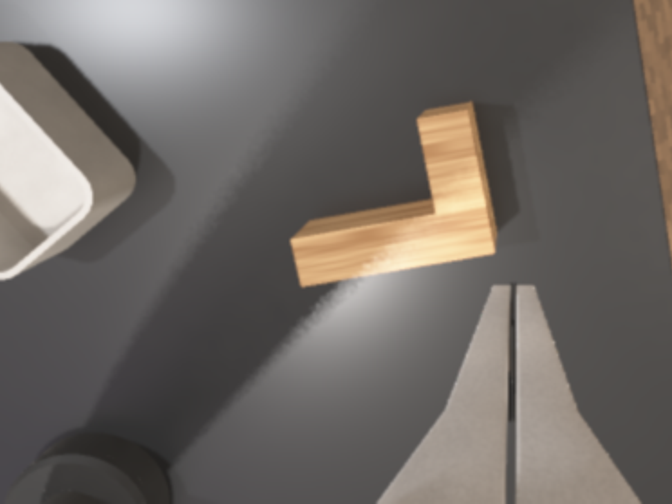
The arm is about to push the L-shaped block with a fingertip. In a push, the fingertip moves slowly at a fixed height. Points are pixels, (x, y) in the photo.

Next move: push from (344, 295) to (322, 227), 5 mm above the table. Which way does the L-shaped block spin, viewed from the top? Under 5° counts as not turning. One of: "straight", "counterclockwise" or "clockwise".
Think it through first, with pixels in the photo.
In the photo, it goes mostly up.
The center of mass is at (416, 210). Projected to the push's height, it's at (419, 204).
The push's line passes left of the center of mass.
Pushing up, left of the center of mass, turns it clockwise.
Answer: clockwise
